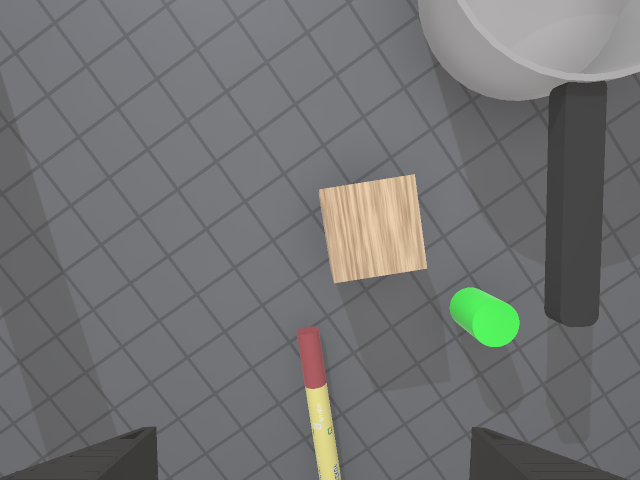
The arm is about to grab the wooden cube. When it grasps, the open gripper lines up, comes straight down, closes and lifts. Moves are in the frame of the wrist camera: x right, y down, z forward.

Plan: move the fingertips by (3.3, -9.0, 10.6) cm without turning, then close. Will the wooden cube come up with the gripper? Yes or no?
Yes

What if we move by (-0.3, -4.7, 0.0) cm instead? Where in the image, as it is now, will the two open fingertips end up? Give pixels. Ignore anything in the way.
(149, 299) and (462, 300)

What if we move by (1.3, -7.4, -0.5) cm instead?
(192, 208) and (520, 211)

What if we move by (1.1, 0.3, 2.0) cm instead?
(213, 428) and (478, 429)

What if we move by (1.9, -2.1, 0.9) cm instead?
(228, 374) and (516, 375)

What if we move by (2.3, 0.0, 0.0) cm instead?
(232, 453) and (545, 453)
